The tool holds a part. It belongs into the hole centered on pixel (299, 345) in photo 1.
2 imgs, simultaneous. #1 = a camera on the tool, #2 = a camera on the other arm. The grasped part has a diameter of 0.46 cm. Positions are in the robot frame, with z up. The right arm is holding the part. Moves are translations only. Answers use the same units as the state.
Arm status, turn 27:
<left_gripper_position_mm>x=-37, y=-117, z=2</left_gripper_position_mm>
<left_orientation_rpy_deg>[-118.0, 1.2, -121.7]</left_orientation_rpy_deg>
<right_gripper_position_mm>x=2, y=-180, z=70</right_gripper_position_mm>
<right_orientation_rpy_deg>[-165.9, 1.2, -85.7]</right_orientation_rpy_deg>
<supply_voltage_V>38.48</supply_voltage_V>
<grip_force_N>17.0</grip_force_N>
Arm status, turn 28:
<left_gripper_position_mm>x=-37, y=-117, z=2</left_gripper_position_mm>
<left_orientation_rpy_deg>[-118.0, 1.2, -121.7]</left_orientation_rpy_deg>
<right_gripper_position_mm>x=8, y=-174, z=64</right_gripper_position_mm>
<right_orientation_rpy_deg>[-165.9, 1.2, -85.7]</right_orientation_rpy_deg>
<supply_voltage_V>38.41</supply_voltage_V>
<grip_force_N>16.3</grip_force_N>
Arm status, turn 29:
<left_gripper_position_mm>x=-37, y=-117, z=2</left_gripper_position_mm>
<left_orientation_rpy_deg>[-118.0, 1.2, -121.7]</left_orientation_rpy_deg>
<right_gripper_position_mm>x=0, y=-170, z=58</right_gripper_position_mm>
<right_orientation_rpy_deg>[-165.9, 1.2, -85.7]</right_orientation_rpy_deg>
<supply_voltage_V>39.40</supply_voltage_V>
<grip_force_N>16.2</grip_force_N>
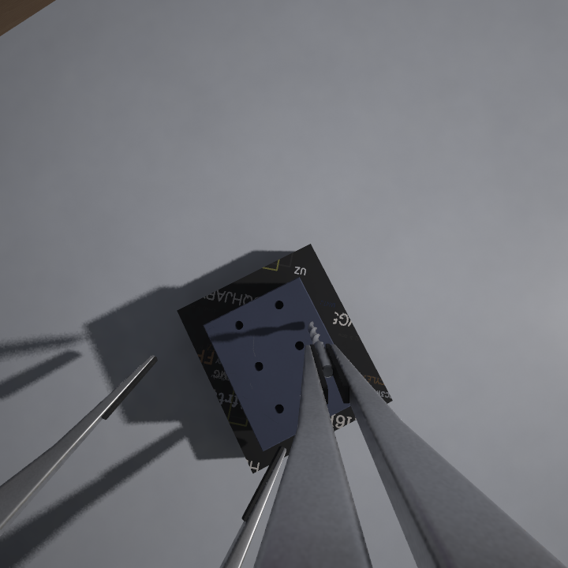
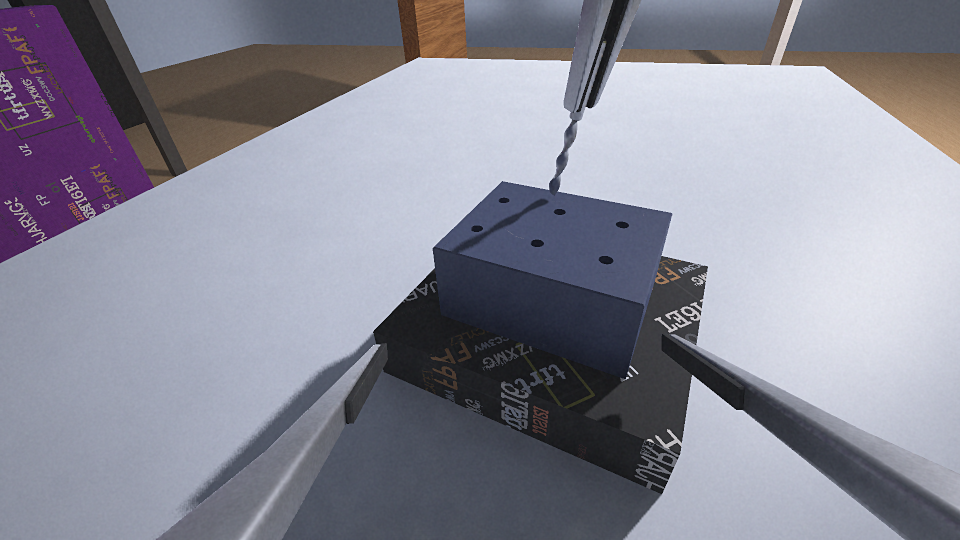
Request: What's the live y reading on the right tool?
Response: -170 mm
